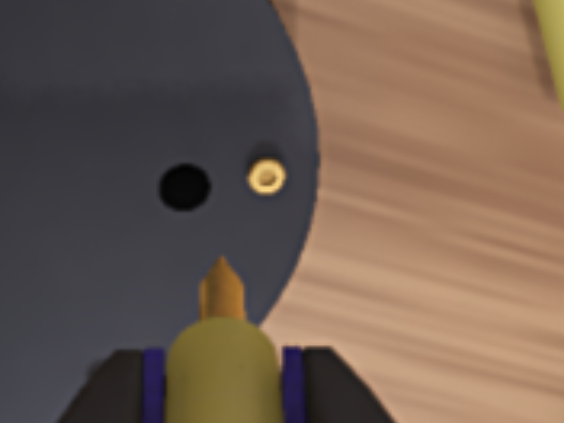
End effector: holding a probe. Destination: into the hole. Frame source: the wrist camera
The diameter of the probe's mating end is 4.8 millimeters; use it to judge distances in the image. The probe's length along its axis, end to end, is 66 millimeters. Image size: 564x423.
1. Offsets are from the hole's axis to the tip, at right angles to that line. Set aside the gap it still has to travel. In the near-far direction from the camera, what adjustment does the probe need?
Move it farther from the camera.
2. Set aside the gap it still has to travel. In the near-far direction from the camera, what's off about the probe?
It's too near the camera.
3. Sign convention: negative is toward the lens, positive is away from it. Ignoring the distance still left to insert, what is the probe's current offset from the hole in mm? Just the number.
-8.1
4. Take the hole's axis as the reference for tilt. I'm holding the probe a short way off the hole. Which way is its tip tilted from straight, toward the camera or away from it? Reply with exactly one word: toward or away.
away
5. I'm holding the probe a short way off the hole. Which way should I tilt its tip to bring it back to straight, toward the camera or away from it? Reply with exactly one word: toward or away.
toward
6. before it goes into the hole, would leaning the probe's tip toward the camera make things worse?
no
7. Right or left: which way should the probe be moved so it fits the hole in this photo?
left
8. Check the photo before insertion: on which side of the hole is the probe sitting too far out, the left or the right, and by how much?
The right, 2.1 mm
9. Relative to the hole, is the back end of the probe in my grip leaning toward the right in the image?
No
